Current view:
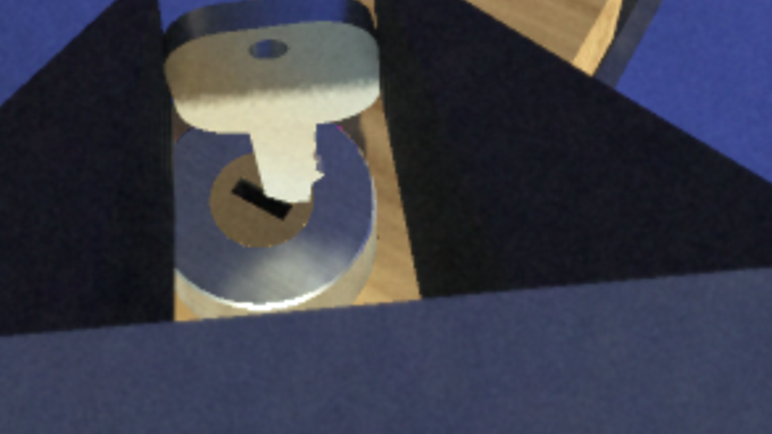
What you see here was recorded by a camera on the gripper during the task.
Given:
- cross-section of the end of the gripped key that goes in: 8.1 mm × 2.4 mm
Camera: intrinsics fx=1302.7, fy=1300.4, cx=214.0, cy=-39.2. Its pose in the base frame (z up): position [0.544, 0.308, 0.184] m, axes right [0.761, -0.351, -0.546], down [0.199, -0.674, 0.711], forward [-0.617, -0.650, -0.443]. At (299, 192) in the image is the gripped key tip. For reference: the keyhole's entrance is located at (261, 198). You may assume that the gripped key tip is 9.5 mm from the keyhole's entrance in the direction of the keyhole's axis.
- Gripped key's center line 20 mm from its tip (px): (284, 121)
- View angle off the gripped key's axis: 24°
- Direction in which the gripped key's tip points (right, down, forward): [0.14, 0.55, 0.82]
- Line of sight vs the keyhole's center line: 26°
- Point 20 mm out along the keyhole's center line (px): (248, 126)
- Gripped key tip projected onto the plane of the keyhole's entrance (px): (303, 224)
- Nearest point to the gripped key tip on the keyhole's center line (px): (255, 166)

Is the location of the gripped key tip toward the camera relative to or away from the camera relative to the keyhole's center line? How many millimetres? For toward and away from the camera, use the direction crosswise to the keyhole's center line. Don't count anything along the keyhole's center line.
4.6 mm toward

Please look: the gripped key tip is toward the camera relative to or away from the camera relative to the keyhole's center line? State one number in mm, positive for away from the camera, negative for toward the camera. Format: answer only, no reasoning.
-4.6

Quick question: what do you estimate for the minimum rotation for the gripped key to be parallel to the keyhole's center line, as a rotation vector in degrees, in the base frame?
[-2, 1, 0]

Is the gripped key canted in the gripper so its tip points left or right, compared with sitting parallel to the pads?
Right

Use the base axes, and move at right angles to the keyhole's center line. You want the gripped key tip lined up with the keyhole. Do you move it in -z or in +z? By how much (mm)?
0.4 mm -z

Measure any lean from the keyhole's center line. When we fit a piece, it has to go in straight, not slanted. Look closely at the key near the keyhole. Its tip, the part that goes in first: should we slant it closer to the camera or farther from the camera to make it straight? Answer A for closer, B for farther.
A

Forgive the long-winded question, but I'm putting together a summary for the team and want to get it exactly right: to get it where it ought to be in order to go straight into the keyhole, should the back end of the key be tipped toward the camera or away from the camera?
Away

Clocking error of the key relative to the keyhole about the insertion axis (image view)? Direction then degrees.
CCW 37 deg

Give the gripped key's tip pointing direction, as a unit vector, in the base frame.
[-0.29, -0.96, -0.04]

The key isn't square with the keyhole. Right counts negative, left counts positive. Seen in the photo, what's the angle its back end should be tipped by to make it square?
-2°
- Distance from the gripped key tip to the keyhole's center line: 6.8 mm
